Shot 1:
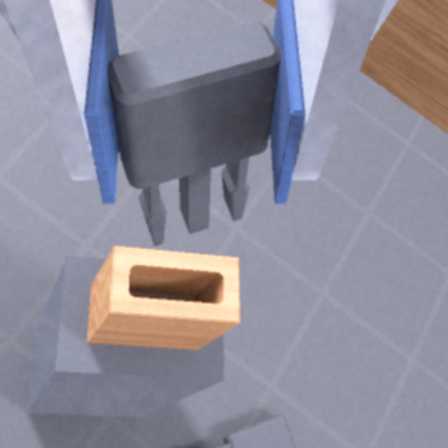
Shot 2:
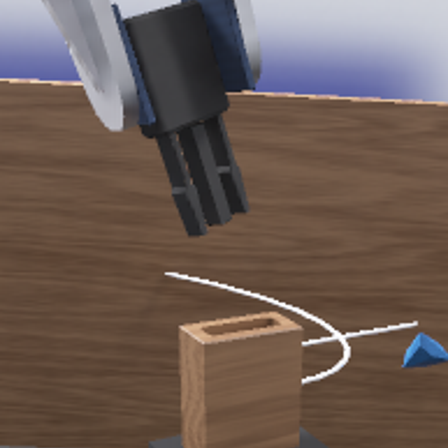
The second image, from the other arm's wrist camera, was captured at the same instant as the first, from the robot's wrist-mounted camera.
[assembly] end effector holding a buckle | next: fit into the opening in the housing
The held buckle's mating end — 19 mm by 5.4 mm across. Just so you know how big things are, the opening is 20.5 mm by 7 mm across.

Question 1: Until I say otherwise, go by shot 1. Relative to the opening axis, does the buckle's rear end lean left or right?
Left
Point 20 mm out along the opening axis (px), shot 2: [241, 246]
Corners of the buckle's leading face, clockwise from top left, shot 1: [145, 221], [232, 194], [243, 218], [154, 246]
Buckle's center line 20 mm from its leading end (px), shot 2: [193, 139]
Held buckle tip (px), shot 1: [194, 219]

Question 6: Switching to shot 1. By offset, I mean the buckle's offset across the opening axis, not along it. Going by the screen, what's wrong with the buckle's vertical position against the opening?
It's high
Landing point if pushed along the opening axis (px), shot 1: [164, 256]

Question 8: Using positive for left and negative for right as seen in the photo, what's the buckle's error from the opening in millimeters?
+2.8 mm

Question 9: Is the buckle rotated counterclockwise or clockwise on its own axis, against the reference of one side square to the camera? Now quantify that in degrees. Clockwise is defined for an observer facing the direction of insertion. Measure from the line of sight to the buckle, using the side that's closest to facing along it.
Counterclockwise, 19°
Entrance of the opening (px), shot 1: [177, 284]

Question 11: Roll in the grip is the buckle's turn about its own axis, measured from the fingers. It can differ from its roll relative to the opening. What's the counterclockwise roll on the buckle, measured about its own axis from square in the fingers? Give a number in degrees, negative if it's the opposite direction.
19
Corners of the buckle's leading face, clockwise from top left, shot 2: [187, 236], [235, 211], [250, 210], [203, 236]
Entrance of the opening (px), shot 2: [241, 326]
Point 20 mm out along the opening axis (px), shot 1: [202, 258]
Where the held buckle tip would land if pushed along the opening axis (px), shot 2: [220, 320]

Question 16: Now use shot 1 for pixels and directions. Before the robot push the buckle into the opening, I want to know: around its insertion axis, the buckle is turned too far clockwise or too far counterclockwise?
Too far counterclockwise

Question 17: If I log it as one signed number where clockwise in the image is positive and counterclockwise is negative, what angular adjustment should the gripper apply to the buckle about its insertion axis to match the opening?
19°

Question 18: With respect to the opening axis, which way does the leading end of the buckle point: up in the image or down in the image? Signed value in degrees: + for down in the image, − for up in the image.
8
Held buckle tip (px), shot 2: [219, 223]
